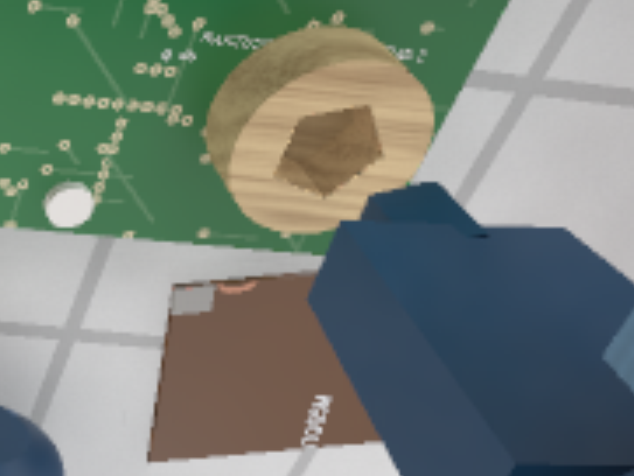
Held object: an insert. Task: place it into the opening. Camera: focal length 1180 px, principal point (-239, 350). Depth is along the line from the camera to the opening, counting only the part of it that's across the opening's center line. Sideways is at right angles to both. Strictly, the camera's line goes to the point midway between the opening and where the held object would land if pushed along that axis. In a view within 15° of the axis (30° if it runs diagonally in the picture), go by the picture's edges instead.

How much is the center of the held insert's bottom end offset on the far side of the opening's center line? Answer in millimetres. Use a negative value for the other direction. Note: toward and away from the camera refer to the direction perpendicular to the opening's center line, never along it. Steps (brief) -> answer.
Tip at (394, 219), opening at (330, 151)
Gap along the axis ≈ 20.3 mm
Pushed straight in, it lands at (328, 135)
Its miss has a component of 14.0 px nearer to the camera
Scale that way ≈ 5.8 px/mm
Offset = 14.0 / 5.8 = 2.4 mm
Final answer: -2.4
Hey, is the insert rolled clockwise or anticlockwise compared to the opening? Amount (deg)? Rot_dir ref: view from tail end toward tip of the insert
anticlockwise, 3 deg
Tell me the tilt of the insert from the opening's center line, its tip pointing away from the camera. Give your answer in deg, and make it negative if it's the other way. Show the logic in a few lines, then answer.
Tip at (394, 219)
30 mm back along its center line: (532, 378)
If it were straight, that would be at (524, 383)
The difference has a component of 0.5 px nearer to the camera
At about 6.53 px/mm, that's 0.5 / 6.53 = 0.1 mm
Its tail end leans asin(0.1 / 30) = 0° that way
Final answer: 0
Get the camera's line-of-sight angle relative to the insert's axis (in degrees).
43 deg
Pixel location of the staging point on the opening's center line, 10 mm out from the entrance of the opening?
(360, 191)
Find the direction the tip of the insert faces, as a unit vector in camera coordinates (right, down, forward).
[-0.04, -0.62, 0.78]
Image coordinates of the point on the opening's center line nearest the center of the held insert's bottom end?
(395, 236)
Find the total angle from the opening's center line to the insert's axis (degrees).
2 deg
